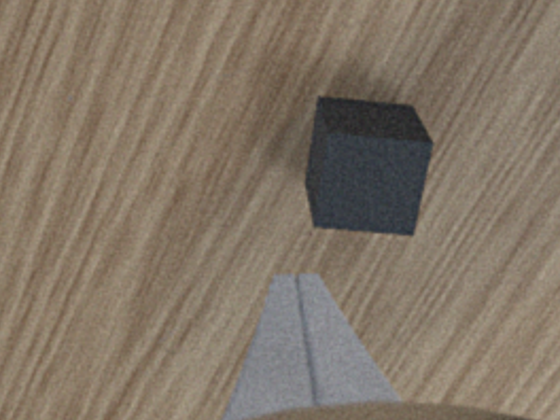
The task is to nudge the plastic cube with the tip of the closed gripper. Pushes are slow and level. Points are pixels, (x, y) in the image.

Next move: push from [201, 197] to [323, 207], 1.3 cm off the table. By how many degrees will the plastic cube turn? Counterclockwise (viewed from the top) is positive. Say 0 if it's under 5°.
18

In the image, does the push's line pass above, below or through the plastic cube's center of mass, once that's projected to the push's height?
Below it

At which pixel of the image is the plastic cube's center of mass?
[364, 164]
